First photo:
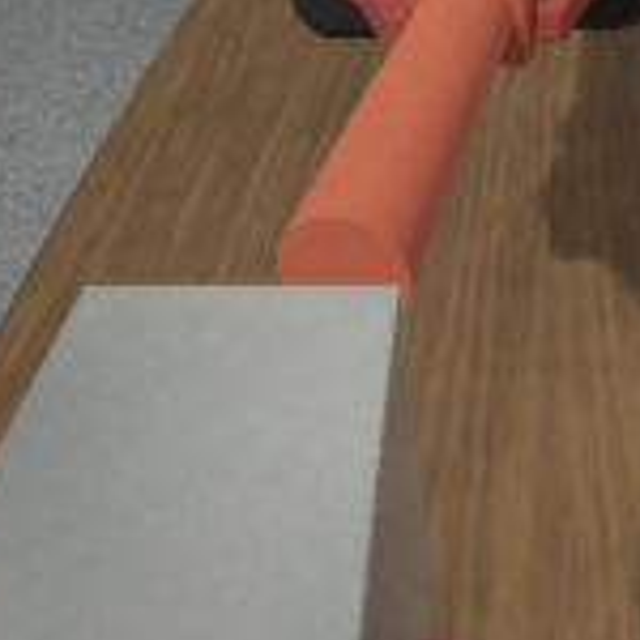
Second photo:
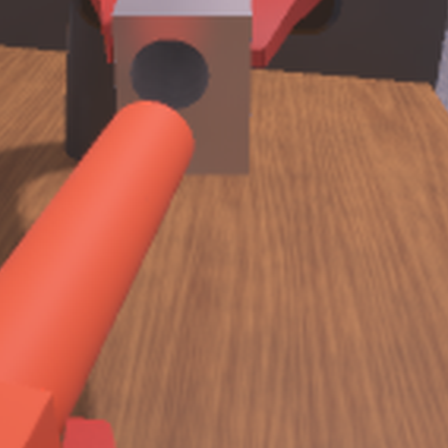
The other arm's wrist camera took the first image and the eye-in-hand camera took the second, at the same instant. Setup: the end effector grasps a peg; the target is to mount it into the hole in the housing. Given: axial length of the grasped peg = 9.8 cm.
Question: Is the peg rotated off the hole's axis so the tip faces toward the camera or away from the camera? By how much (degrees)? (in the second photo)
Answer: 3° away

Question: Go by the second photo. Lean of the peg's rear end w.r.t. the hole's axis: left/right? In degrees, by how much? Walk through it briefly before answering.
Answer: Tip at (150, 142)
50 mm back along its center line: (67, 280)
If it were straight, that would be at (126, 306)
The difference has a component of 61.6 px left
At about 6.48 px/mm, that's 61.6 / 6.48 = 9.5 mm
Its rear end leans asin(9.5 / 50) = 11° that way, so its tip points right
Answer: 11° left
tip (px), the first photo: (343, 274)
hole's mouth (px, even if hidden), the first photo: (289, 404)
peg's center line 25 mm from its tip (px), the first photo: (391, 171)
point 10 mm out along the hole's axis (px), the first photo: (302, 347)
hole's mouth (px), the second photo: (169, 75)
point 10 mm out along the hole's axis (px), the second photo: (166, 94)
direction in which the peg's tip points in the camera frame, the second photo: [0.17, -0.32, 0.93]
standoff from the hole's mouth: 28.2 mm
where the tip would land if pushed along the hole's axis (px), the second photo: (160, 82)
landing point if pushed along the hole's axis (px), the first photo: (313, 417)
